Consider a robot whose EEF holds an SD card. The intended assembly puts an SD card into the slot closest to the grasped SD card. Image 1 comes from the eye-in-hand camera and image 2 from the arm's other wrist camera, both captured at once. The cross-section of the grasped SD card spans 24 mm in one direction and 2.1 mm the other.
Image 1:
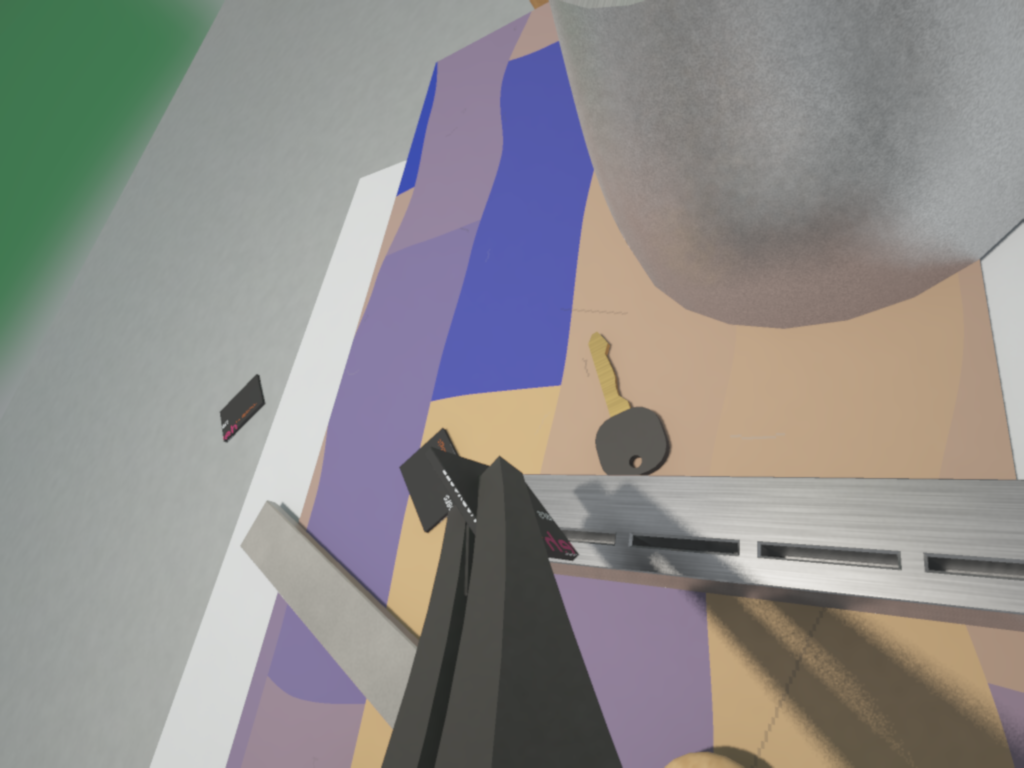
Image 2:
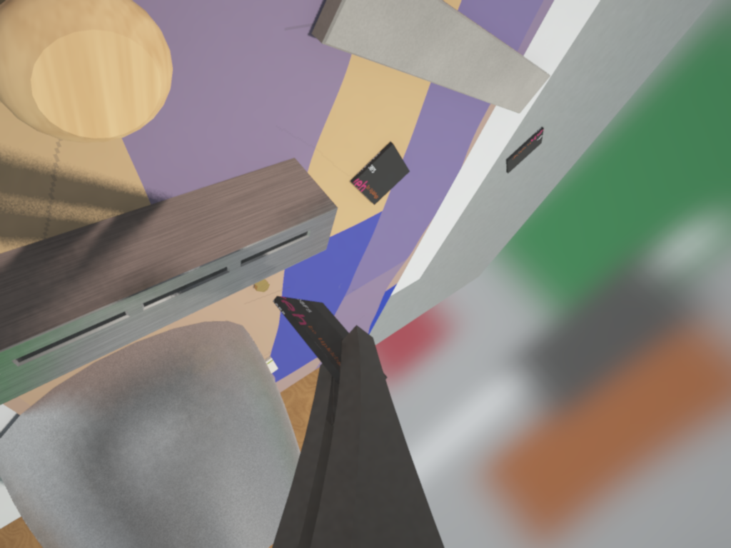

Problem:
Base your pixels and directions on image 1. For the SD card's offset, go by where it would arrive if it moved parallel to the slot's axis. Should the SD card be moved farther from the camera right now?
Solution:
Yes

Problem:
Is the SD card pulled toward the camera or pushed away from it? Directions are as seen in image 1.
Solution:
pulled

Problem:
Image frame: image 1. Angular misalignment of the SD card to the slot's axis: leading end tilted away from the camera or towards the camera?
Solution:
away

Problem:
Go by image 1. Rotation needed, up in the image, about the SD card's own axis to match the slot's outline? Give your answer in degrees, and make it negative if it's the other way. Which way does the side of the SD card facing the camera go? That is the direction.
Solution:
+44.0

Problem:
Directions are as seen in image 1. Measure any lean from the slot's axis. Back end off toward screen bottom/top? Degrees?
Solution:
Toward screen bottom, 6.3°
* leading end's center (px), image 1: [546, 516]
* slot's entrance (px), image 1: [569, 534]
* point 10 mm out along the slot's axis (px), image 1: [549, 525]
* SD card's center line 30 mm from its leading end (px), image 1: [461, 495]
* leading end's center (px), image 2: [299, 301]
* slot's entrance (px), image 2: [276, 247]
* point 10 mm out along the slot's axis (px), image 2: [294, 270]
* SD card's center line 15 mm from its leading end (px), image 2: [329, 337]
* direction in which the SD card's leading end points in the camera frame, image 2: [-0.63, -0.66, 0.40]
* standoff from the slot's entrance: 20 mm
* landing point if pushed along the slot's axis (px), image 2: [263, 253]
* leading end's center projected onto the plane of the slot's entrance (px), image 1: [586, 535]

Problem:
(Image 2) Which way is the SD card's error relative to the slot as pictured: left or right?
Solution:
Left

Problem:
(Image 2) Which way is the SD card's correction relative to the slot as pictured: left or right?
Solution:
Right
